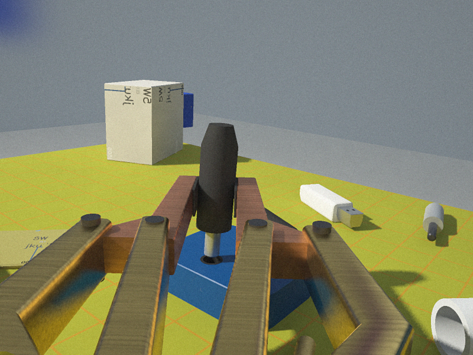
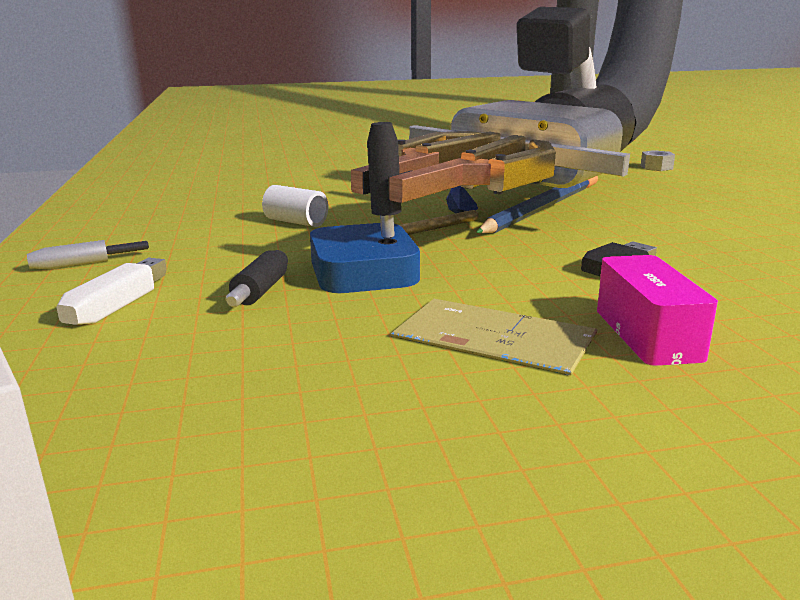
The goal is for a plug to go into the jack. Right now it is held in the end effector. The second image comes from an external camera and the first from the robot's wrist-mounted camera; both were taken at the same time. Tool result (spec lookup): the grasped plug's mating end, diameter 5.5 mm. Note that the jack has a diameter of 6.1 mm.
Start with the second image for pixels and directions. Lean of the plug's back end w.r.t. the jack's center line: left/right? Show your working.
Tip at (387, 237)
30 mm back along its center line: (383, 165)
If it were straight, that would be at (386, 165)
The difference has a component of 2.7 px left
At about 2.49 px/mm, that's 2.7 / 2.49 = 1.1 mm
Its back end leans asin(1.1 / 30) = 2° that way, so its tip points right
Answer: Left
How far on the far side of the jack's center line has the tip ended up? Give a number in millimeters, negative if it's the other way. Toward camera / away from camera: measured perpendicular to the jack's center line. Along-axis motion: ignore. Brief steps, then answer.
The second image: tip at (387, 237), jack at (387, 241)
The first image: tip at (211, 255), jack at (211, 259)
Let g be the gap along the axis, d the offset away from the second image's camera, and s the offset to the right in the second image
s ≈ 0.2 mm
In the second image it looks 1.7 mm out along the axis: 0.95 g + 0.3 d = 1.7
In the first image it looks 1.4 mm out along the axis: 0.89 g - 0.36 d - 0.28 s = 1.4
Solving: g = 1.7 mm, d = 0.2 mm
Answer: +0.2
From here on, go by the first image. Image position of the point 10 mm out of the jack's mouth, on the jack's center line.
(212, 233)
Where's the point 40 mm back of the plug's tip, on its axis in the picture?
(219, 144)
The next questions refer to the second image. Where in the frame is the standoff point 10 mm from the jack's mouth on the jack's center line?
(387, 218)
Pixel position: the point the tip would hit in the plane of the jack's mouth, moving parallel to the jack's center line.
(388, 241)
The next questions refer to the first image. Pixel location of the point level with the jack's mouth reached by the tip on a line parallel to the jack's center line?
(211, 259)
